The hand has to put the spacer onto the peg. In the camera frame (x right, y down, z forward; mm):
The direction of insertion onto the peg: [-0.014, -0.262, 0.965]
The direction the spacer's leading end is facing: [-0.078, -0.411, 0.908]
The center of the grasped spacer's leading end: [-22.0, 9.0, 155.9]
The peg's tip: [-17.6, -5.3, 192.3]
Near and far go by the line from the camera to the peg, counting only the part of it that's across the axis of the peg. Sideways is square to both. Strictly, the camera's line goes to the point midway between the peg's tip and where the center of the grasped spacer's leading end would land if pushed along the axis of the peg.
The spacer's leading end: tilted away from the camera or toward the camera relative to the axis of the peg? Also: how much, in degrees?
toward, 7.3 degrees

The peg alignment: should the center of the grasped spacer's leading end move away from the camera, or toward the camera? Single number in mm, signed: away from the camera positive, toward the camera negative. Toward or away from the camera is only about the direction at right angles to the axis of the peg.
-5.7

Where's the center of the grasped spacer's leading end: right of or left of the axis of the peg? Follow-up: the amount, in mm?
left, 3.2 mm

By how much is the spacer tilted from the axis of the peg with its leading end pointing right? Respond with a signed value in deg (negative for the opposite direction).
-6.6
